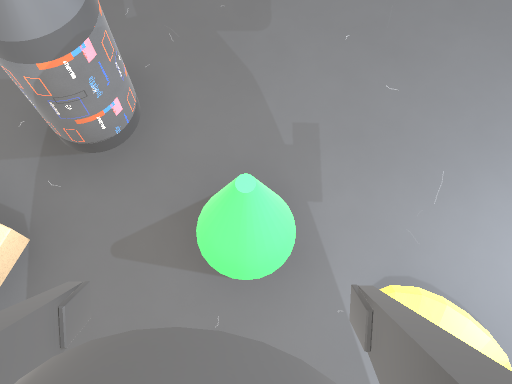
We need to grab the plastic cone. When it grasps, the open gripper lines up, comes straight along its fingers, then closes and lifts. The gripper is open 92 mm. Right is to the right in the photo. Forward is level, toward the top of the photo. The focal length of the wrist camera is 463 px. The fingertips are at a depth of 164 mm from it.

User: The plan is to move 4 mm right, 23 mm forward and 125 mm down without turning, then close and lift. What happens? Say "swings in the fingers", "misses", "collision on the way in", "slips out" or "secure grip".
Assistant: misses

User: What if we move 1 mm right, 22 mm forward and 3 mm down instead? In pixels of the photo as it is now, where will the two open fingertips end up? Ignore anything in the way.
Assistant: [102, 241] and [345, 244]

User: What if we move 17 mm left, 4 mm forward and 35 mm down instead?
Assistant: [77, 302] and [292, 304]
